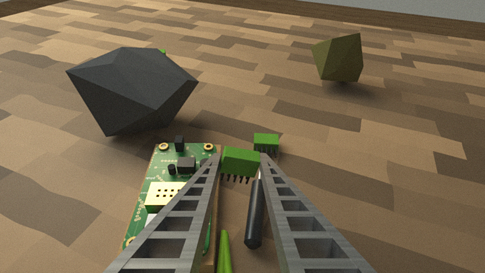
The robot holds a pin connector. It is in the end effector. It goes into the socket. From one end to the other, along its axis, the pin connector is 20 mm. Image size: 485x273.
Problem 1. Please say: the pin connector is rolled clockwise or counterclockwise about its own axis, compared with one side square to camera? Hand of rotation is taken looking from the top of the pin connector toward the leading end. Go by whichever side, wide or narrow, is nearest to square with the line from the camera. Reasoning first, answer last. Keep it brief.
Across its leading end, its midline runs from (220, 177) to (247, 181)
Square to the camera, that would run from (221, 174) to (246, 183)
So it's rolled about 13° counterclockwise
So: Counterclockwise
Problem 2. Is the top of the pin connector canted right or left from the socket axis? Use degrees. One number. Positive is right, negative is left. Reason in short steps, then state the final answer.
Leading end at (234, 179)
20 mm back along its center line: (242, 154)
If it were straight, that would be at (234, 153)
The difference has a component of 7.9 px right
At about 1.96 px/mm, that's 7.9 / 1.96 = 4.0 mm
Its top leans asin(4.0 / 20) = 12° that way, so its leading end points left
So: 12
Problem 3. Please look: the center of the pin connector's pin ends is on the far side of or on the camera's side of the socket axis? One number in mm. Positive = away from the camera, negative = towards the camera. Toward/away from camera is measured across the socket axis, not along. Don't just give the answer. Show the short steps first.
Leading end at (234, 179), socket at (171, 193)
Gap along the axis ≈ 1.7 mm
Pushed straight in, it lands at (234, 181)
Its miss has a component of 3.5 px away from the camera
Scale that way ≈ 1.45 px/mm
Offset = 3.5 / 1.45 = 2.4 mm
So: 2.4
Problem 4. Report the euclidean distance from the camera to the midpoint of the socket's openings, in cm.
14.2 cm
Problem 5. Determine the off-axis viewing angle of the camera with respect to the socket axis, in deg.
39 deg
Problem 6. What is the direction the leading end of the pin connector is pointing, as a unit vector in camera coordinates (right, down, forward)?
[-0.23, 0.73, 0.64]
